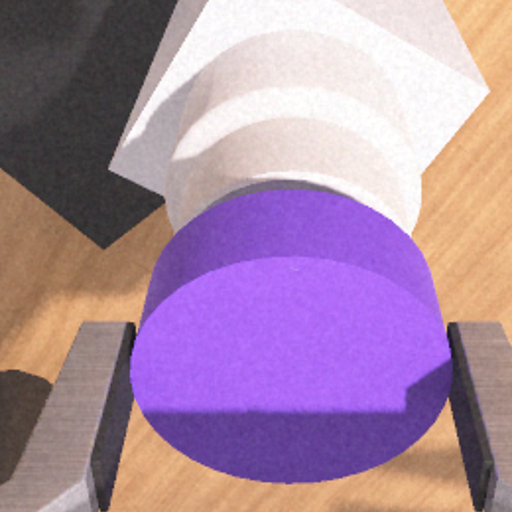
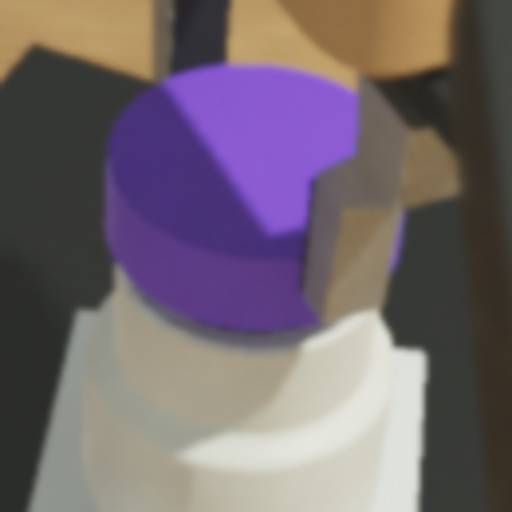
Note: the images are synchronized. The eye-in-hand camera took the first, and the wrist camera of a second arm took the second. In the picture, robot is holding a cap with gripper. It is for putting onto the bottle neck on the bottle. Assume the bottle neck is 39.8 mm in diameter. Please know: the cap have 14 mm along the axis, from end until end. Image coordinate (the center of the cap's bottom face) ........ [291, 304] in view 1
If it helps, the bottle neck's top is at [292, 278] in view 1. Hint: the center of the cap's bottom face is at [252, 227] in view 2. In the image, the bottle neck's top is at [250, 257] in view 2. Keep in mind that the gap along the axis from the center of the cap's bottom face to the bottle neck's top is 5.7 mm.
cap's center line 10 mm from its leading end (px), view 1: [291, 358]
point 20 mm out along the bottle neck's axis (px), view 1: [292, 384]
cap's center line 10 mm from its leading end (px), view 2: [256, 176]
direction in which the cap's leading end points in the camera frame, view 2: [-0.04, 0.80, 0.60]
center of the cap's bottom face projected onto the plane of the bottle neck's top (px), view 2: [249, 256]
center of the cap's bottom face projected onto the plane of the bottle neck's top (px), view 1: [291, 278]
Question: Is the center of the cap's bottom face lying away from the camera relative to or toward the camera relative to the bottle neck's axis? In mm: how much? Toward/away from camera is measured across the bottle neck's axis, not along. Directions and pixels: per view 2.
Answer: away, 0.1 mm
